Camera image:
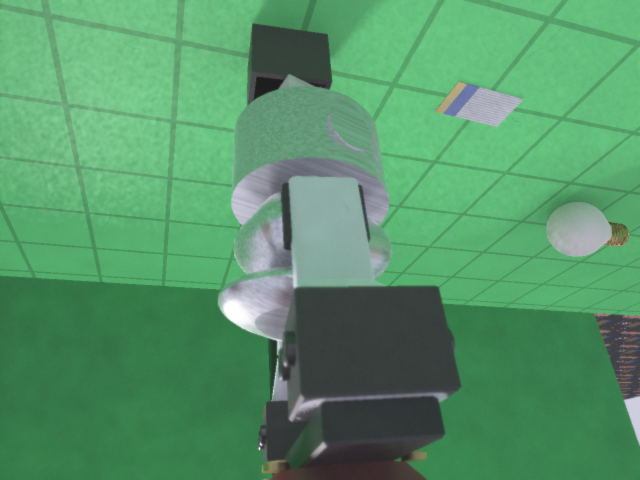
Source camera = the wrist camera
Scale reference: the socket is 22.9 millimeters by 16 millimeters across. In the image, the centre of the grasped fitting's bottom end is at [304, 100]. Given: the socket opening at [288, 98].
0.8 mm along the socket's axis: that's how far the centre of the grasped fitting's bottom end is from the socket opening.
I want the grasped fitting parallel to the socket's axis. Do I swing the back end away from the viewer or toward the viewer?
Away
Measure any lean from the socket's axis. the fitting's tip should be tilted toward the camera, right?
yes
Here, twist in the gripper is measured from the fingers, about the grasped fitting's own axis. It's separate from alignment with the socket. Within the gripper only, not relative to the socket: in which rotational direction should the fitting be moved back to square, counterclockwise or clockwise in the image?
Counterclockwise
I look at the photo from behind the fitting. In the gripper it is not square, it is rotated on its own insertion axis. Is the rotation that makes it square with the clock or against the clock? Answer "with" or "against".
against
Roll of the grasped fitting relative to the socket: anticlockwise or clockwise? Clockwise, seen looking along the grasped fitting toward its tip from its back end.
Clockwise
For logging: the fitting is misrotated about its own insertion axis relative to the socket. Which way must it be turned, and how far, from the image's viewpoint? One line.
counterclockwise 21 degrees
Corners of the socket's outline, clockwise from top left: [256, 76], [326, 84], [316, 118], [252, 111]
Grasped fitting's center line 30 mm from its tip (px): [309, 167]
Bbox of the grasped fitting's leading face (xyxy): [269, 74, 339, 123]
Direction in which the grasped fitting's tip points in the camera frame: [-0.06, -0.84, 0.53]
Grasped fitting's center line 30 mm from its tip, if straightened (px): [308, 171]
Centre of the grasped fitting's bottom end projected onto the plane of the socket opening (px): [304, 98]
